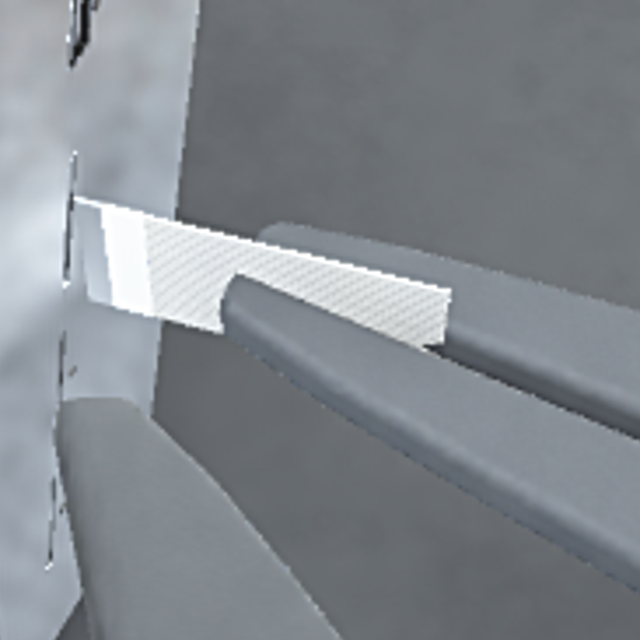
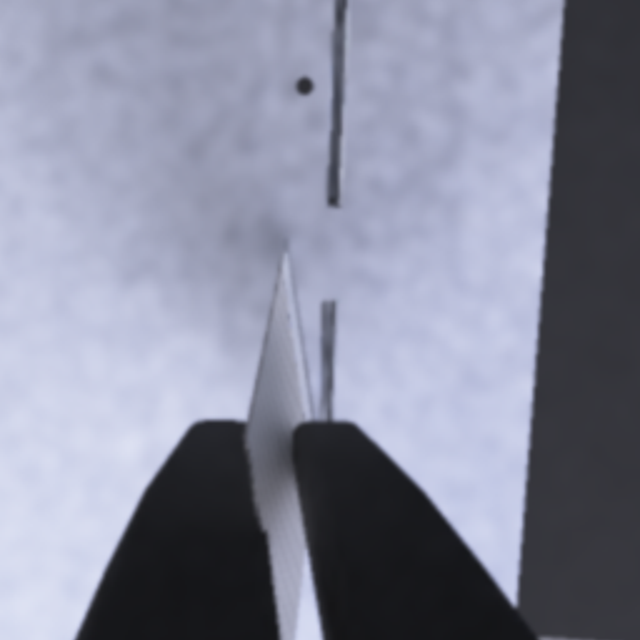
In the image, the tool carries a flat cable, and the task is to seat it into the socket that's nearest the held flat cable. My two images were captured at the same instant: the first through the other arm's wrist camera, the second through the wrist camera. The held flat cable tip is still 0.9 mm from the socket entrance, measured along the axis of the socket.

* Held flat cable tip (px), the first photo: (82, 250)
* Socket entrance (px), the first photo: (68, 223)
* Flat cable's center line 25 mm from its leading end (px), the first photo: (250, 293)
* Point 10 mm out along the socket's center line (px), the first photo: (133, 250)
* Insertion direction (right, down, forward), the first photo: [-0.87, -0.39, 0.30]
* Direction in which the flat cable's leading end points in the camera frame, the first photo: [-0.92, -0.25, 0.29]
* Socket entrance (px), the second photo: (325, 410)
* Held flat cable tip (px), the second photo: (302, 344)
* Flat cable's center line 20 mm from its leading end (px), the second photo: (290, 416)
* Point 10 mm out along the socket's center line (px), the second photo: (333, 441)
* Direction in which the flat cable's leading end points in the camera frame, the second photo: [0.10, -0.40, 0.91]
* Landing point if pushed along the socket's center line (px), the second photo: (301, 342)
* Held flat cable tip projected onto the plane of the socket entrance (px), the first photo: (76, 247)
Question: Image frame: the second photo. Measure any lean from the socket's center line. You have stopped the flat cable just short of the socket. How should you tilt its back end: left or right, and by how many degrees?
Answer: Right, 8.0°
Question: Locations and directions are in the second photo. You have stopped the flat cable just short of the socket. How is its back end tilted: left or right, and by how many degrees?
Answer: Left, 8.0°
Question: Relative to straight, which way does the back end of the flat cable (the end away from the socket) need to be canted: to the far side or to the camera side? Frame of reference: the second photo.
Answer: Camera side
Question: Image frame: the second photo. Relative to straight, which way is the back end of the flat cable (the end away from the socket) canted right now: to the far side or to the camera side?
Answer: Far side
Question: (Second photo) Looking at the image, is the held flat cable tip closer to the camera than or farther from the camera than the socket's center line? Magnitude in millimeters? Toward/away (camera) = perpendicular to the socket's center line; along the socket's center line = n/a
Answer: 8.9 mm closer
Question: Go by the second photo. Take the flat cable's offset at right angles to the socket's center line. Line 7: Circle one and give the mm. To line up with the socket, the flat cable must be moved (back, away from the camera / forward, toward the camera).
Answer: Back, away from the camera, 8.9 mm
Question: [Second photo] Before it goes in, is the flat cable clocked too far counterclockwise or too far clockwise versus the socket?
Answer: counterclockwise
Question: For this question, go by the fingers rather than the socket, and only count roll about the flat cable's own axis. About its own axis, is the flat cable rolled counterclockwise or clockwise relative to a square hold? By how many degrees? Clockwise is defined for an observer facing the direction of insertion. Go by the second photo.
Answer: 10.0° counterclockwise
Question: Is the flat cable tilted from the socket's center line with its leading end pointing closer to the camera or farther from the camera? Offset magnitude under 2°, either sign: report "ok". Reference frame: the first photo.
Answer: ok
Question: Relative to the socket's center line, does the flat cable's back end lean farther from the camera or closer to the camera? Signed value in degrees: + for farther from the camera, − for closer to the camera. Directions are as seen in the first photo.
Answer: 1.0
